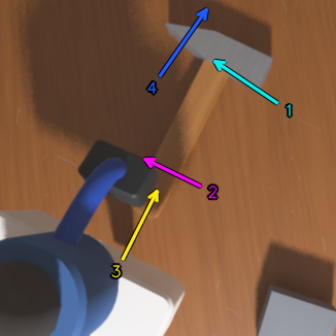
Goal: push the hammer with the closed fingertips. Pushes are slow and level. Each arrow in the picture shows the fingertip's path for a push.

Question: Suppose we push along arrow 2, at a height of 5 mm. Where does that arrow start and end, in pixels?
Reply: From (200, 186) to (145, 159)

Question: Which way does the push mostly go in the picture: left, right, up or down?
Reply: left

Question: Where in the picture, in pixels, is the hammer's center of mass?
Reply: (222, 63)

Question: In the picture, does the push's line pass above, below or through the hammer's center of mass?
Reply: Below it

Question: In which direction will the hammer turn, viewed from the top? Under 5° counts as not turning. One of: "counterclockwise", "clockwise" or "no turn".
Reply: clockwise
